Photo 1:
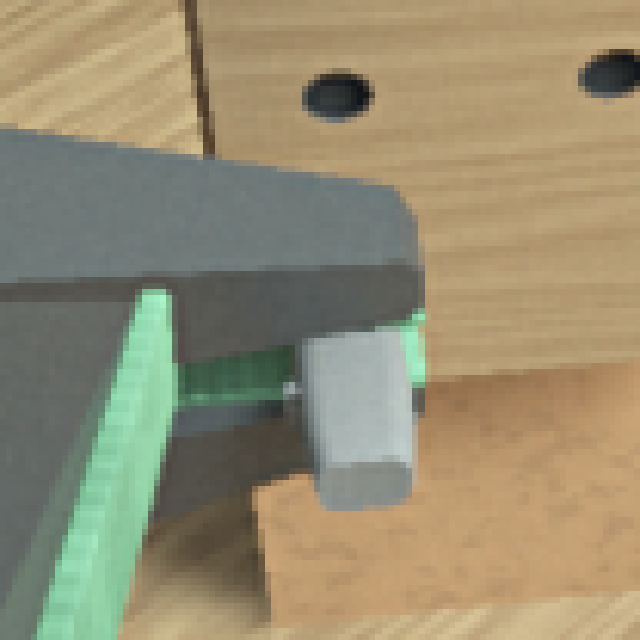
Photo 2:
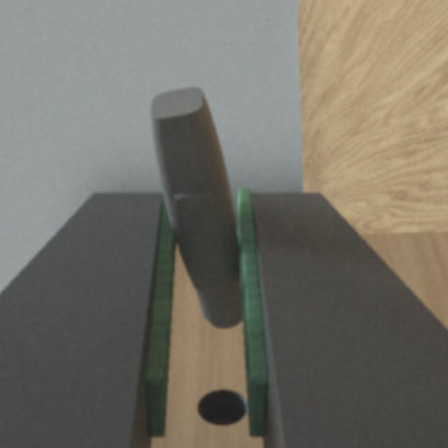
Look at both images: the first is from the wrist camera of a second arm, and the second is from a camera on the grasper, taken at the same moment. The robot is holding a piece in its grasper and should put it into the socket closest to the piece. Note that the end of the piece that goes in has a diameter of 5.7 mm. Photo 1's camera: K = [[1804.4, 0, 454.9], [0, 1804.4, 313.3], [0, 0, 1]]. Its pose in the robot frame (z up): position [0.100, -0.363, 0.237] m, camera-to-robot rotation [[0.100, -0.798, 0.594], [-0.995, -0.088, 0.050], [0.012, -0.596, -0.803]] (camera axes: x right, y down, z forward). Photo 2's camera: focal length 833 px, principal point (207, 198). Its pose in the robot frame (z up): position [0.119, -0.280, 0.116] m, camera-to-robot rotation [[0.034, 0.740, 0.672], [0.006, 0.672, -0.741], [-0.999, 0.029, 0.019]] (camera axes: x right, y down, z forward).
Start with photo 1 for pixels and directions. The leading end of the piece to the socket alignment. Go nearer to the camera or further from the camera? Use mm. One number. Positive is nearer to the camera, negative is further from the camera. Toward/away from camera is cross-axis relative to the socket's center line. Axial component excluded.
0.9
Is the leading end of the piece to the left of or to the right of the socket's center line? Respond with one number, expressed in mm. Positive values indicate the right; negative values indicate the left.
-1.7
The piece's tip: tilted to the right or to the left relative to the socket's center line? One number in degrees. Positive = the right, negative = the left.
-1.0
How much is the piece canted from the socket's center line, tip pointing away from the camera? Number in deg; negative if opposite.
9.3
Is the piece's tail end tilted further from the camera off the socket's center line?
no
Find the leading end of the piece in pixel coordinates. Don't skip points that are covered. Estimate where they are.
(333, 238)
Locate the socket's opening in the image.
(337, 97)
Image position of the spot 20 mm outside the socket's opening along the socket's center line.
(356, 268)
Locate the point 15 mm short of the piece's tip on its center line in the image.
(349, 361)
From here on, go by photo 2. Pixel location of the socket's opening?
(222, 407)
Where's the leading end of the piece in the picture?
(227, 318)
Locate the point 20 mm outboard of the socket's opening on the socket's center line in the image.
(218, 281)
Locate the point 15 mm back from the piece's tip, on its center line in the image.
(202, 210)
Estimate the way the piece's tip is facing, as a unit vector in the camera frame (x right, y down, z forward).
[0.20, 0.86, 0.47]
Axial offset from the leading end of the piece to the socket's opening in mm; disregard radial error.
15.8 mm
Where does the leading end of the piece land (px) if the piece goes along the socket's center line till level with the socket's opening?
(230, 416)
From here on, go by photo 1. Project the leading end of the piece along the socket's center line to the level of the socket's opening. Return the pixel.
(319, 105)
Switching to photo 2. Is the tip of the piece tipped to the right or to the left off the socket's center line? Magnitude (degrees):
9.4 degrees right
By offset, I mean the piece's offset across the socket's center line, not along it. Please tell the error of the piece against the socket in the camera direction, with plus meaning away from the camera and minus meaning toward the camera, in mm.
-1.7 mm
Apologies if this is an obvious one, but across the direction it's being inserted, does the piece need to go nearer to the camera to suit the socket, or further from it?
further
